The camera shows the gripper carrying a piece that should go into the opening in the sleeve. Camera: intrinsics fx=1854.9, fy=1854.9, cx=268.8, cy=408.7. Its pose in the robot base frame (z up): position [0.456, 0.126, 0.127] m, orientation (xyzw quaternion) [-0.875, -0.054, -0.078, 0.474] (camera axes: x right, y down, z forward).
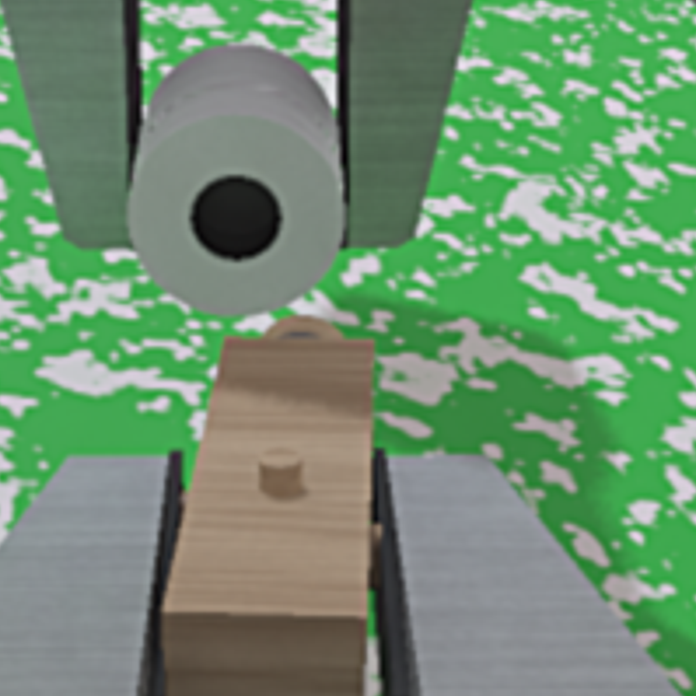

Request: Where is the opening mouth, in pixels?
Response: (236, 218)

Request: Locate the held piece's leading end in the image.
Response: (302, 356)

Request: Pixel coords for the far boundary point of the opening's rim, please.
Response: (236, 261)

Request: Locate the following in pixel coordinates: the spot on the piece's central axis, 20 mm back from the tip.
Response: (290, 463)

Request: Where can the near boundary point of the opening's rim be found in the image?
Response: (236, 174)

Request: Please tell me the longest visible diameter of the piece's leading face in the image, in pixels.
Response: 94

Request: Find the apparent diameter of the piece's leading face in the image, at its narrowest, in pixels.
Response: 86

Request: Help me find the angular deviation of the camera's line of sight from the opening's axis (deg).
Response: 22

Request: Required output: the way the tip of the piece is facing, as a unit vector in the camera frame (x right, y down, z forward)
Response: [0.06, -0.40, 0.91]

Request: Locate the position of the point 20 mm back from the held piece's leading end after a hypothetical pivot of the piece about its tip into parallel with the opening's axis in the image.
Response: (306, 480)

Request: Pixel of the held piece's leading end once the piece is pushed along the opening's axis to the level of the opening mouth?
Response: (298, 232)

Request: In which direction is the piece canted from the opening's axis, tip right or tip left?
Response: Right

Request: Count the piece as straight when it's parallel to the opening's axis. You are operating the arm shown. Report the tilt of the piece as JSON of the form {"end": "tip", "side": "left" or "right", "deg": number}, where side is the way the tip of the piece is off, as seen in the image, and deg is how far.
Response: {"end": "tip", "side": "right", "deg": 3}

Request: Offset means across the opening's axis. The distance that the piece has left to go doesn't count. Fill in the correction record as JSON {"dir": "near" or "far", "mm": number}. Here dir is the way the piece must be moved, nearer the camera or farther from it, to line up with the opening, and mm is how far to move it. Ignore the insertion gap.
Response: {"dir": "near", "mm": 1}

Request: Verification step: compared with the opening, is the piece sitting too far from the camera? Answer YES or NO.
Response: YES

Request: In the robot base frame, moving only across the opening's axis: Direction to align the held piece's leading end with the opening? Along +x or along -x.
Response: -x

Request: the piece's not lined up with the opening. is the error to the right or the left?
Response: to the right

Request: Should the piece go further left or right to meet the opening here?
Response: left

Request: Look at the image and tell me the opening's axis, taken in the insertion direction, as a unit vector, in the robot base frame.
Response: [0.00, 1.00, -0.09]

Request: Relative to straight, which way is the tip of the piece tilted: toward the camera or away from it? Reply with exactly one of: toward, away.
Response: away

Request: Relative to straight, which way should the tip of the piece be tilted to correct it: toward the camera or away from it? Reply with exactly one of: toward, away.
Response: toward
